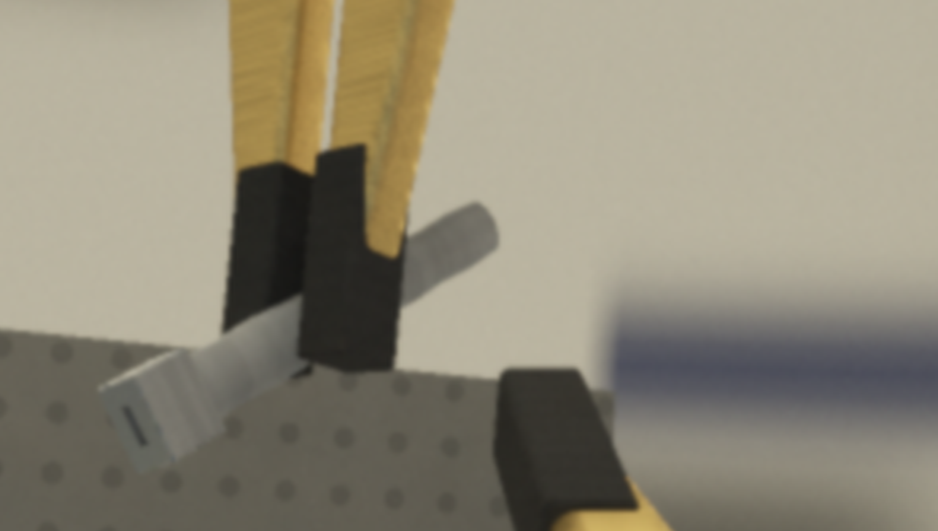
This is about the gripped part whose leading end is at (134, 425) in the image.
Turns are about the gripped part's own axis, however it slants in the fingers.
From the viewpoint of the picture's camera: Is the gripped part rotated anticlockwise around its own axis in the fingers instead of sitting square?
yes

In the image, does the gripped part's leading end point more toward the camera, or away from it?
toward
